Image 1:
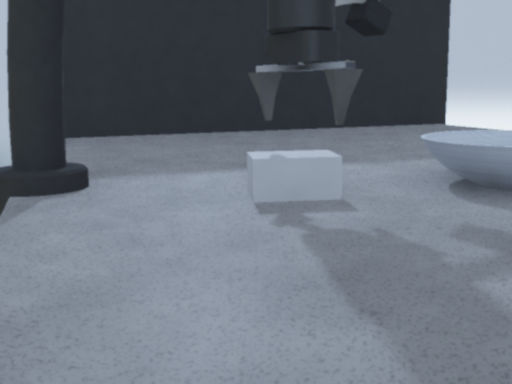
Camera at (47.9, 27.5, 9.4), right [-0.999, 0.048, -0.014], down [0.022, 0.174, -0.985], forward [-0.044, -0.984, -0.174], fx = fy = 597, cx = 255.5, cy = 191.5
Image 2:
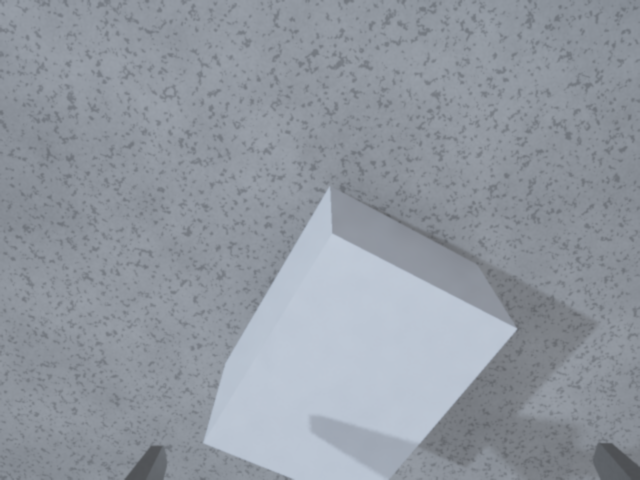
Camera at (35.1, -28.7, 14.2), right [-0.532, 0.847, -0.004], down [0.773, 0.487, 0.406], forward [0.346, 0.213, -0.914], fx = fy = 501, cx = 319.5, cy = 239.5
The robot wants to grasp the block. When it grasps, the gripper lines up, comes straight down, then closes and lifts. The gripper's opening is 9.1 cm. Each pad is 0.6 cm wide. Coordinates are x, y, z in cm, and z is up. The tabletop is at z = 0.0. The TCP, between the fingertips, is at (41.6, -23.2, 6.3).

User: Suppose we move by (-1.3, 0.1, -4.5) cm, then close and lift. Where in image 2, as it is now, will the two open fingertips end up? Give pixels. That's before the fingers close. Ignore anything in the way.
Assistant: (232, 302) and (550, 299)

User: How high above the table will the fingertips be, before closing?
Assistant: 1.8 cm

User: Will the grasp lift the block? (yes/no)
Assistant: yes
